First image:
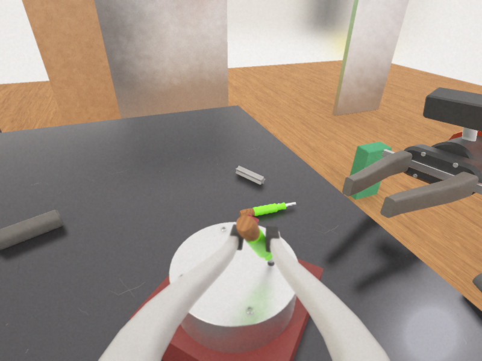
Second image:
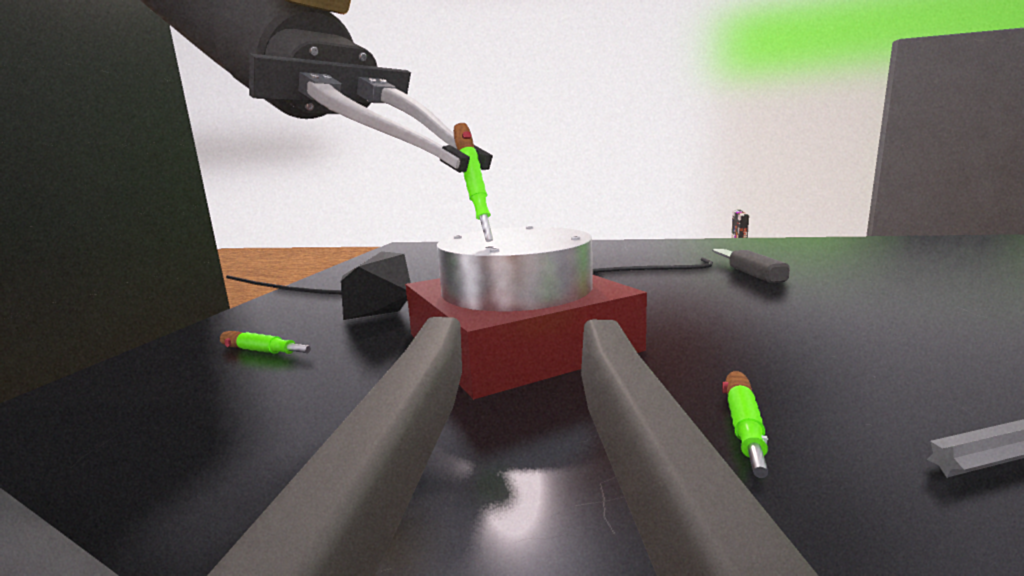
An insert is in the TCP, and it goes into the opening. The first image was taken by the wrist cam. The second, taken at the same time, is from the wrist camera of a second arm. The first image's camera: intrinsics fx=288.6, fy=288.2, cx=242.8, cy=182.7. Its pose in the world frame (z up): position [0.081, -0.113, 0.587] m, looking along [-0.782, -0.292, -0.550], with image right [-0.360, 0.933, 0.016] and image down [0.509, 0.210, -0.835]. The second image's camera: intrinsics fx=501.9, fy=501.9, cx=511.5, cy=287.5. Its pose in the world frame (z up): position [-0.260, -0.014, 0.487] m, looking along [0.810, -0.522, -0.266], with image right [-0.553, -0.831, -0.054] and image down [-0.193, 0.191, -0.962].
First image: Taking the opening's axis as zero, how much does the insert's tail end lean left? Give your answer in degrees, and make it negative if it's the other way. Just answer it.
12

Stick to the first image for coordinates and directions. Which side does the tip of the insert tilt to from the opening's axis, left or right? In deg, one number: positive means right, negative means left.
12

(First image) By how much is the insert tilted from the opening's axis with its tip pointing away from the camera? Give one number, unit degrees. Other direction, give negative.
29

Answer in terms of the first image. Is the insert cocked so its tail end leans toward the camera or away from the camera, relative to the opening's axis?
Toward
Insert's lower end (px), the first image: [271, 259]
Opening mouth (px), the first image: [270, 263]
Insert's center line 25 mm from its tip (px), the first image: [263, 248]
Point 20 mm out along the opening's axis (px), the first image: [273, 240]
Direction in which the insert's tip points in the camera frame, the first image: [0.26, 0.47, 0.84]
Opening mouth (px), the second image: [489, 247]
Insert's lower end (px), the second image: [489, 240]
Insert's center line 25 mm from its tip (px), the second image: [478, 196]
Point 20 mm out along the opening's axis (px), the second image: [486, 206]
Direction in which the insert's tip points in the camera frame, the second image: [0.25, 0.94, -0.24]
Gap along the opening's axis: 3.2 mm
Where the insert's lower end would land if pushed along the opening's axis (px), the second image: [490, 247]
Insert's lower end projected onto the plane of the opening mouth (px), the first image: [270, 262]

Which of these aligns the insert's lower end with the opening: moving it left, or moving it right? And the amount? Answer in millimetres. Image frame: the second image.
Left, 0.3 mm

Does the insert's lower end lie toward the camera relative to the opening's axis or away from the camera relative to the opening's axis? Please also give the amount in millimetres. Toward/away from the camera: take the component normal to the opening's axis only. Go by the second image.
Toward, 0.1 mm
